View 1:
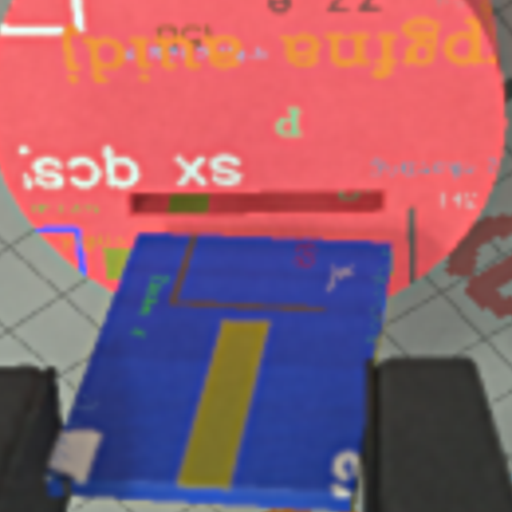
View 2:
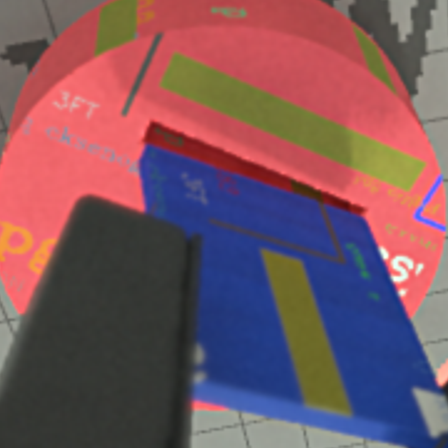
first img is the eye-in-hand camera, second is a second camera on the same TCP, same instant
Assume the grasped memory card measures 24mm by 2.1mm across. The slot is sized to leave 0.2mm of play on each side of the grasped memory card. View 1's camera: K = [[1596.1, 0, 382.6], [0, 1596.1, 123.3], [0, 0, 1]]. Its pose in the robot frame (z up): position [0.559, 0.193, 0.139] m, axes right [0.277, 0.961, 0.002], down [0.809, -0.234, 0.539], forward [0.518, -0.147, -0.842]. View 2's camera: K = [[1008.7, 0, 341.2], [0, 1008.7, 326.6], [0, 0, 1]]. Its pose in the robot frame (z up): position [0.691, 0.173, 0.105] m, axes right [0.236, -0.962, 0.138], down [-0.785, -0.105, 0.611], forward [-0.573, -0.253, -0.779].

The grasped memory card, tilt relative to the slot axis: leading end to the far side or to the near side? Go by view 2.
near side
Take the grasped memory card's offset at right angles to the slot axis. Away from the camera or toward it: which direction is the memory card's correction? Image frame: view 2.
Away from the camera.
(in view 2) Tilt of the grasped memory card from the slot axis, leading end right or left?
left
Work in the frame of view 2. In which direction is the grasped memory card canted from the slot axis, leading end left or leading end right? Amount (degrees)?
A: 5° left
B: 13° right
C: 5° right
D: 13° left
A
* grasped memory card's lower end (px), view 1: [264, 244]
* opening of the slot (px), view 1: [257, 204]
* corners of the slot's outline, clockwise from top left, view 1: [128, 195], [384, 191], [384, 213], [131, 216]
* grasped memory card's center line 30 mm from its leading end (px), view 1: [203, 477]
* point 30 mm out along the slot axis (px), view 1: [233, 422]
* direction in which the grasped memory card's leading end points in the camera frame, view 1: [0.10, -0.54, 0.84]
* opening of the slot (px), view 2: [258, 177]
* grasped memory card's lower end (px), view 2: [257, 190]
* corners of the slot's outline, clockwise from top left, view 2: [150, 121], [366, 209], [354, 227], [140, 142]
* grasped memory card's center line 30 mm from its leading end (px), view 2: [322, 402]
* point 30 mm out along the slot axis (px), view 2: [285, 364]
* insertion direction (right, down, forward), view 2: [-0.14, -0.61, 0.78]
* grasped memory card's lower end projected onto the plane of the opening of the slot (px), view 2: [253, 165]
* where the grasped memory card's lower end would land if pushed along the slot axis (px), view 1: [268, 213]
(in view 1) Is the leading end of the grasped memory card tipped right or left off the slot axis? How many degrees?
right, 6°
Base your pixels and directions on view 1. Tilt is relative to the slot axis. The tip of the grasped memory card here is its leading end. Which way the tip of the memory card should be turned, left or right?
It should be turned to the left.
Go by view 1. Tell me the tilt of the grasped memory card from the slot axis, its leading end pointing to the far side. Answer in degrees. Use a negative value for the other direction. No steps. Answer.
-1
